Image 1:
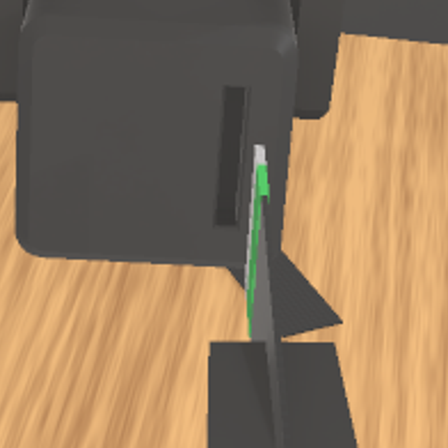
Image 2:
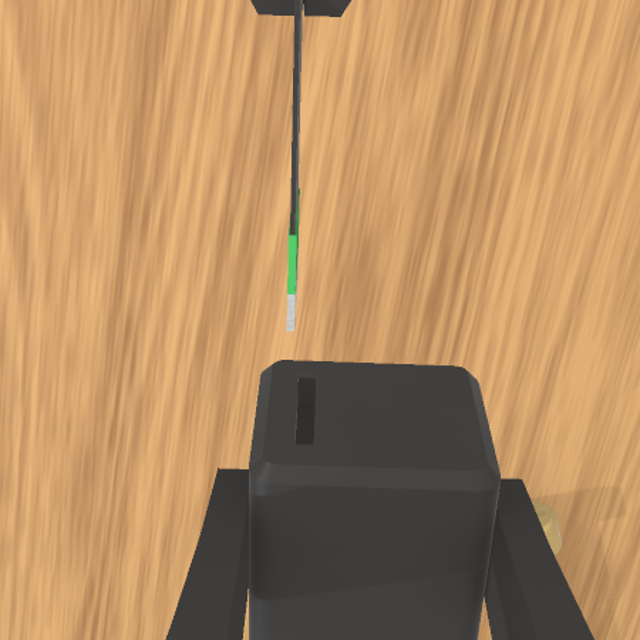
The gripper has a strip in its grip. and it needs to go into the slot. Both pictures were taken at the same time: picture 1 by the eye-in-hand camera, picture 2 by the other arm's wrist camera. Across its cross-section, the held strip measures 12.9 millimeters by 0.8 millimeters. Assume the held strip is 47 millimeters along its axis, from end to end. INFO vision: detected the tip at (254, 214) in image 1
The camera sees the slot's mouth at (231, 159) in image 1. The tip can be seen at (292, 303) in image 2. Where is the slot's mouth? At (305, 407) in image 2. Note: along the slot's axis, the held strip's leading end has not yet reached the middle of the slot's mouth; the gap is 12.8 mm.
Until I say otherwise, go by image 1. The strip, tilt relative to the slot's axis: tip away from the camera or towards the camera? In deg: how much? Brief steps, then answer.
Tip at (254, 214)
20 mm back along its center line: (263, 329)
If it were straight, that would be at (263, 329)
The difference has a component of 0.0 px towards the camera
At about 11.61 px/mm, that's 0.0 / 11.61 = 0.0 mm
Its back end leans asin(0.0 / 20) = 0° that way
=> 0°
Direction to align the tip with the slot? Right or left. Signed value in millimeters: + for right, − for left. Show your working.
Tip at (254, 214), slot at (231, 159)
Gap along the axis ≈ 12.8 mm
Pushed straight in, it lands at (249, 154)
Its miss has a component of 18.7 px right
Scale that way ≈ 10.71 px/mm
Offset = 18.7 / 10.71 = 1.7 mm
=> -1.7
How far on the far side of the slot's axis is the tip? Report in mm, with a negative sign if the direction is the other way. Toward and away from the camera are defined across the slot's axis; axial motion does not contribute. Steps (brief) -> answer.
Image 1: tip at (254, 214), slot at (231, 159)
Image 2: tip at (292, 303), slot at (305, 407)
Let g be the gap along the axis, d the offset away from image 1's camera, and s the offset to the right in image 1
s ≈ 1.7 mm
In image 1 it looks 4.8 mm out along the axis: 0.41 g + 0.91 d - 0.01 s = 4.8
In image 2 it looks 10.7 mm out along the axis: 0.86 g + 0.51 d - 0.06 s = 10.7
Solving: g = 12.9 mm, d = -0.5 mm
=> -0.5
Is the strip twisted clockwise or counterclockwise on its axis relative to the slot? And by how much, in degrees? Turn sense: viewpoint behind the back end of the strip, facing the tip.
0°
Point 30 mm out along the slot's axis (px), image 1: (239, 317)
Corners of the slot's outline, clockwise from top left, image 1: (225, 87), (247, 88), (236, 228), (215, 226)
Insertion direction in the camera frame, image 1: [-0.01, -0.41, 0.91]
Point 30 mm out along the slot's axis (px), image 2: (313, 137)
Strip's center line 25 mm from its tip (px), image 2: (297, 53)
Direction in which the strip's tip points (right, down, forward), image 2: [-0.03, 0.87, 0.50]
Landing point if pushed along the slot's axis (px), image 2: (290, 409)
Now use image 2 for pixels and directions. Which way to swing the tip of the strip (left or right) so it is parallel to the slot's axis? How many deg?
0°
